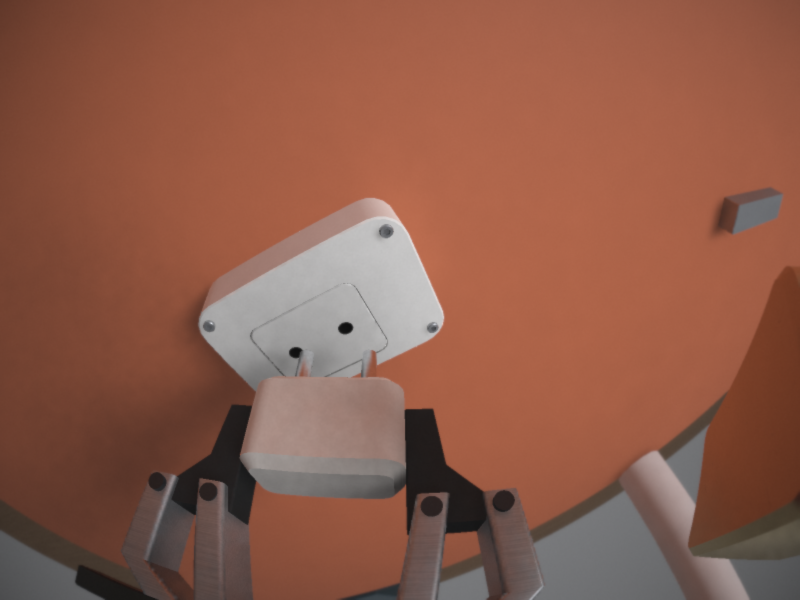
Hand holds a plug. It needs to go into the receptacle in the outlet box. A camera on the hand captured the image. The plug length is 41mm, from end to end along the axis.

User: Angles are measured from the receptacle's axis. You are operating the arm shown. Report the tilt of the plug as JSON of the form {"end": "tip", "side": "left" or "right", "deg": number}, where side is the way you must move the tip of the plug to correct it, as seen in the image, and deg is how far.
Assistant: {"end": "tip", "side": "left", "deg": 12.6}
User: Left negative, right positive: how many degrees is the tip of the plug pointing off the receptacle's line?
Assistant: 12.6°
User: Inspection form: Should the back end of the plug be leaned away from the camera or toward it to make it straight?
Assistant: The back end should be leaned 8.2° toward the camera.
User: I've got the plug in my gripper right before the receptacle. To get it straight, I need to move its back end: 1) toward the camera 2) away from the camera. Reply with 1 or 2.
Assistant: 1
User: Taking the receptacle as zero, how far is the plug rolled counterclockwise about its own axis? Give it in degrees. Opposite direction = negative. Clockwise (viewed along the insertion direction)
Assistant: -21.2
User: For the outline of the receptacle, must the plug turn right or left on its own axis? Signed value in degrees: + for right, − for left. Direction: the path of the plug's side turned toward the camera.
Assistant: -21.2
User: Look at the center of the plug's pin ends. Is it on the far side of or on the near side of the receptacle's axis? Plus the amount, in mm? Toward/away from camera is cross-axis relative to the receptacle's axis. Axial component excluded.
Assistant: near side, 3.7 mm
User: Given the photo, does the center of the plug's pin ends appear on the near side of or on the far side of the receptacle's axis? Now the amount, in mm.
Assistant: near side, 3.7 mm
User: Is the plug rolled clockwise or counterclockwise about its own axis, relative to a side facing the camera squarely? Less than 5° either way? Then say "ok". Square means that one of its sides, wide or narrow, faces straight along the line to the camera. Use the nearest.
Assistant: counterclockwise
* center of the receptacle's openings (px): [320, 340]
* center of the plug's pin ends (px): [338, 353]
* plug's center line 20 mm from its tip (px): [330, 410]
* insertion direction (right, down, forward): [-0.23, -0.54, 0.81]
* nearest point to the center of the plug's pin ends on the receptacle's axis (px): [322, 364]
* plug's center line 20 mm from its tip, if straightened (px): [346, 403]
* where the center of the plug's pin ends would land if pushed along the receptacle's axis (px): [334, 330]
